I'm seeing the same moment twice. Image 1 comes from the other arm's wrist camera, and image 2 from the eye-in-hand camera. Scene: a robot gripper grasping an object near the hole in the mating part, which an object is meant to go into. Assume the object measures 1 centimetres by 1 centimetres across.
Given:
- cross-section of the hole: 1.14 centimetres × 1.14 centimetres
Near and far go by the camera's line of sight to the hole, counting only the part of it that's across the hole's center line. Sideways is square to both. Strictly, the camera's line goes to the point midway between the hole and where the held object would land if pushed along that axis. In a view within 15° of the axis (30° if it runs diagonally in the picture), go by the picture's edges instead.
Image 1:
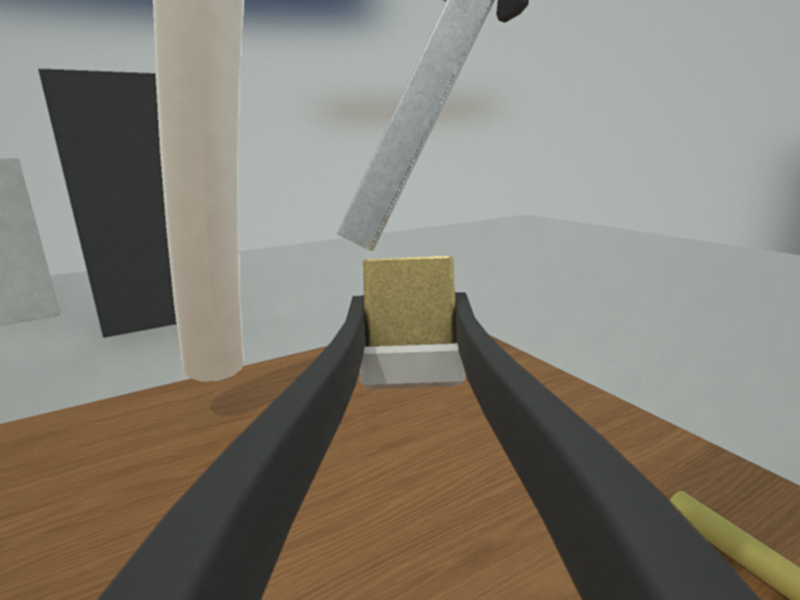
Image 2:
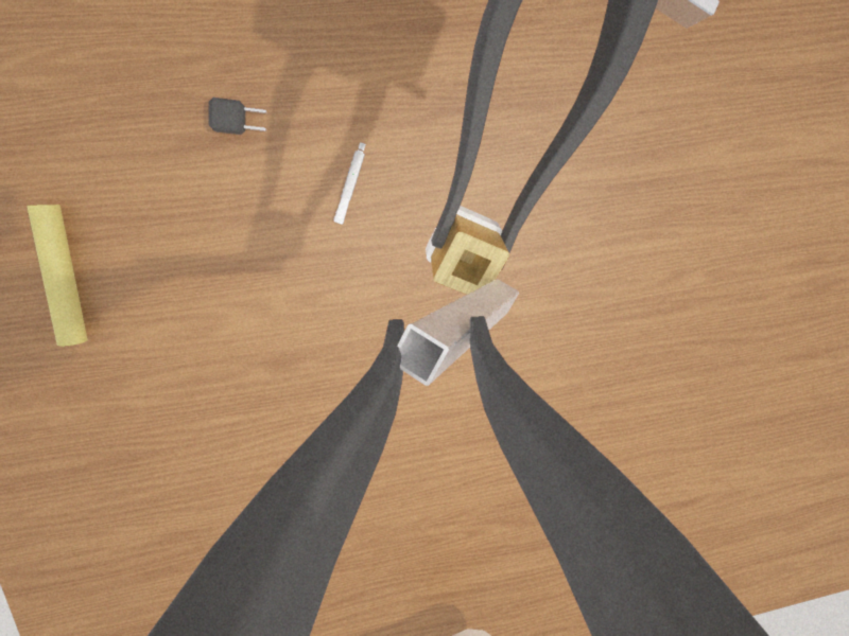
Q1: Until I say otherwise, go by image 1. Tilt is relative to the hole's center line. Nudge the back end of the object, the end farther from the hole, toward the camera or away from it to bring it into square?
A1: Away from it

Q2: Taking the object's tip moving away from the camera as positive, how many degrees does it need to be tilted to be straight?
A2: -10°

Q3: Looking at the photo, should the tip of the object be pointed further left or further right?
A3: It should be pointed further right.

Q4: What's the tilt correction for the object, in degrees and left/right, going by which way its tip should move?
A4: 28° right

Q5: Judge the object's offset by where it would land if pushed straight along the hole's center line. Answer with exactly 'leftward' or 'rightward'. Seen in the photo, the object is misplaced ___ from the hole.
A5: leftward

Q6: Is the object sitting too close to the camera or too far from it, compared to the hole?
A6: Too far

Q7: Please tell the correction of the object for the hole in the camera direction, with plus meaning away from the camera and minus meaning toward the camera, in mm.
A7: -4.4 mm
